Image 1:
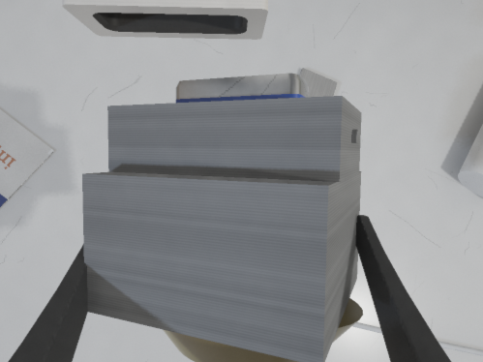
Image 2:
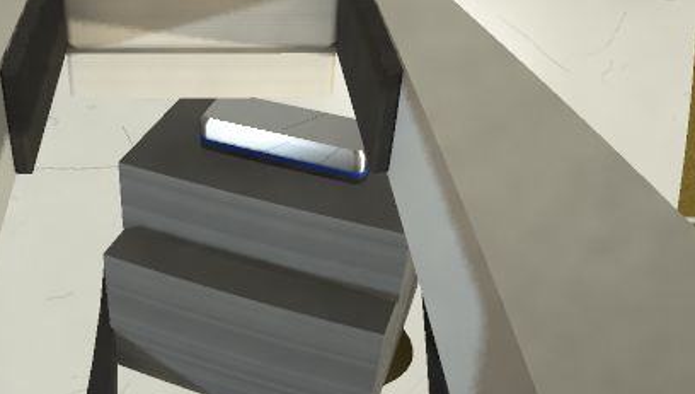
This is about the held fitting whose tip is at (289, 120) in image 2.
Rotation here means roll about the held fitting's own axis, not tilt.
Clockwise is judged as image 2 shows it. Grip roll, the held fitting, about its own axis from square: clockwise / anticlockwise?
Clockwise

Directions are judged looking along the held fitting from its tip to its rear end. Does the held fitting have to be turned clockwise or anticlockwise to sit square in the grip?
Anticlockwise
